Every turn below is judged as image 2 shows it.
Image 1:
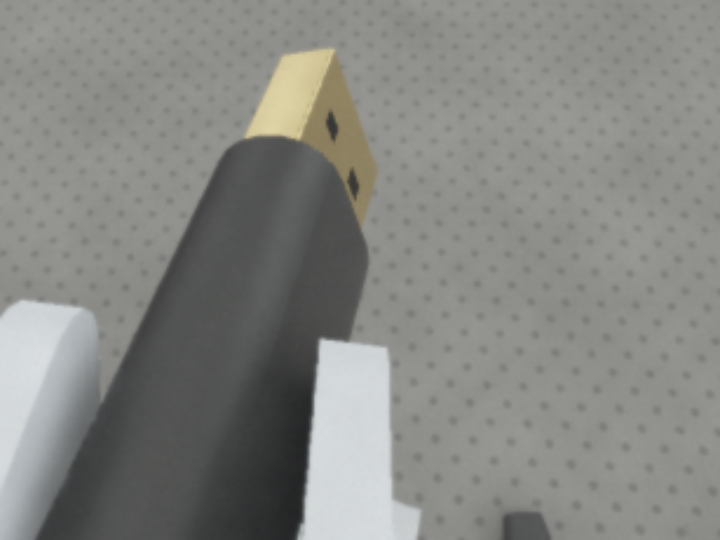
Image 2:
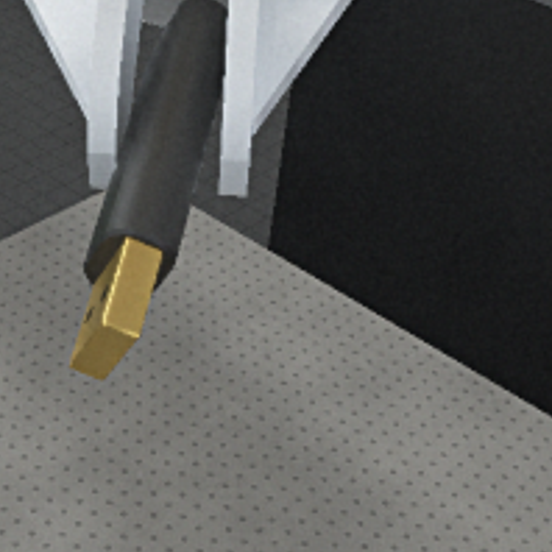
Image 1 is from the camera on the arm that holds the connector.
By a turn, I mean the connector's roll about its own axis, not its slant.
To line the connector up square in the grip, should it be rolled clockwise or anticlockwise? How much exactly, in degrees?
anticlockwise, 22 degrees
